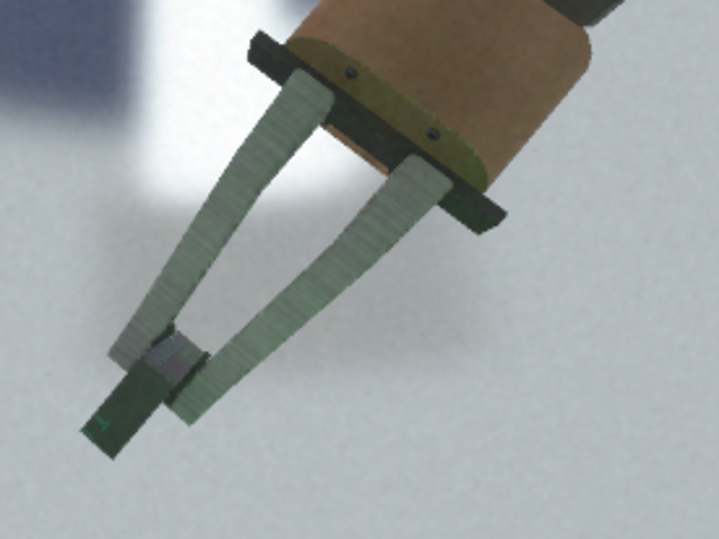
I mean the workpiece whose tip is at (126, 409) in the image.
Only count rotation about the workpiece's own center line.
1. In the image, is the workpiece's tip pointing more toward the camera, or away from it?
Toward
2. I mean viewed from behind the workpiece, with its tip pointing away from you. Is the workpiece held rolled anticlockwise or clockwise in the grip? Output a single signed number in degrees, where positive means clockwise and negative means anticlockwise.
0
